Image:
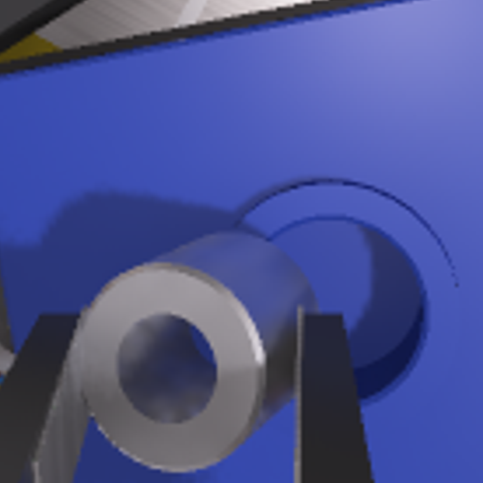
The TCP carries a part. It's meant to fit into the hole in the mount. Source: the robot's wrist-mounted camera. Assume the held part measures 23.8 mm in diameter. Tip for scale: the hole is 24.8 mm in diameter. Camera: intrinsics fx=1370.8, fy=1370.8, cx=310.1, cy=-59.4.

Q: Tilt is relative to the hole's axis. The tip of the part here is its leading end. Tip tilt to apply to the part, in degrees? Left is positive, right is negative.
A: +14.3°

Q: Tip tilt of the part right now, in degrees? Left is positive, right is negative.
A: -14.3°

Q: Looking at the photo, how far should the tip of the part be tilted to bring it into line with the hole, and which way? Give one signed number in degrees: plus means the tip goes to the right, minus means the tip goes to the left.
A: -14.3°

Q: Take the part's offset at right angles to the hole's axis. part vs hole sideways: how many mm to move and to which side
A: 12 mm, right
